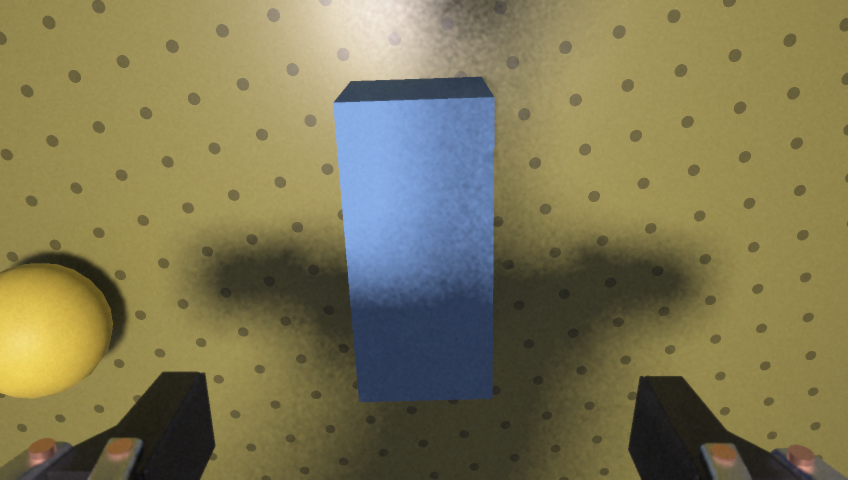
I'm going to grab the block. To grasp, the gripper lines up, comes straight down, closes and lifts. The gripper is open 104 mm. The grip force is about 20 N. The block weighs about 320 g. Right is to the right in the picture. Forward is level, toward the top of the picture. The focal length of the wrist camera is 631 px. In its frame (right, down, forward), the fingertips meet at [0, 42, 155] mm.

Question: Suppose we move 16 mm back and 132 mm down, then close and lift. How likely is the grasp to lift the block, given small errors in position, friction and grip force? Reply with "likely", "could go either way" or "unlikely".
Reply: likely
